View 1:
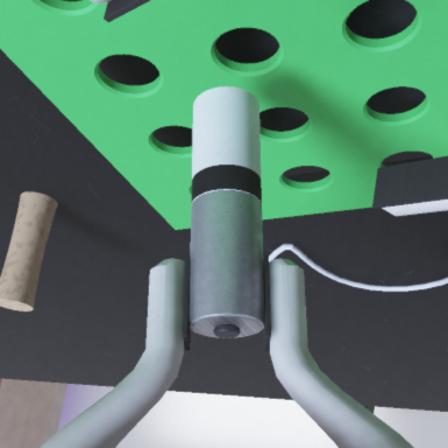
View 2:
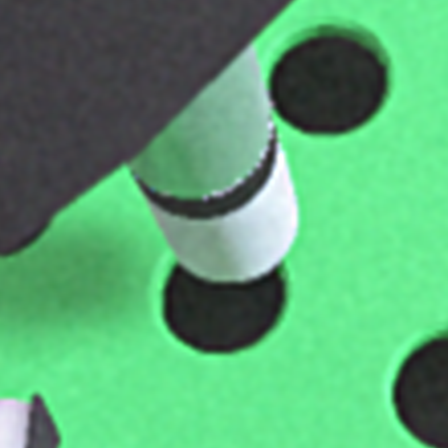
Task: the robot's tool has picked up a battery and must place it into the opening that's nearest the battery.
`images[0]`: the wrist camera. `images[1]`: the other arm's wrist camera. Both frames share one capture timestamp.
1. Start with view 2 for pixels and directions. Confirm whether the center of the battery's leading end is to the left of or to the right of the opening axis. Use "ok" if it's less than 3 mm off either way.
Right
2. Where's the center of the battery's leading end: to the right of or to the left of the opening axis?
Right
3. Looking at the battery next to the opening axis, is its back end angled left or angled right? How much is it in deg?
Left, 1°
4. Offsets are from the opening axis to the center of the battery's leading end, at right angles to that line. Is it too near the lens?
No
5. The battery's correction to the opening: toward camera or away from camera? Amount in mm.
Toward camera, 1.6 mm.
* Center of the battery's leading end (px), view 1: [226, 106]
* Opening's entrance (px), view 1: [247, 53]
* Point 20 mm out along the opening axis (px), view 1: [244, 129]
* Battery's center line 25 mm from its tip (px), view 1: [226, 209]
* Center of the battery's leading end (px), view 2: [230, 218]
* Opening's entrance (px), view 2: [219, 291]
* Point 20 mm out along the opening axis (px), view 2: [193, 222]
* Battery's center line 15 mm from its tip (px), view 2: [209, 164]
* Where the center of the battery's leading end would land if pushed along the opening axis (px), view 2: [246, 268]
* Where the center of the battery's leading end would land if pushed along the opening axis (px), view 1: [228, 51]
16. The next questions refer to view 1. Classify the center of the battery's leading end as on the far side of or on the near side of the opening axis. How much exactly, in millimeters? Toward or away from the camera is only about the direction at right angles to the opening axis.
Near side, 0.3 mm
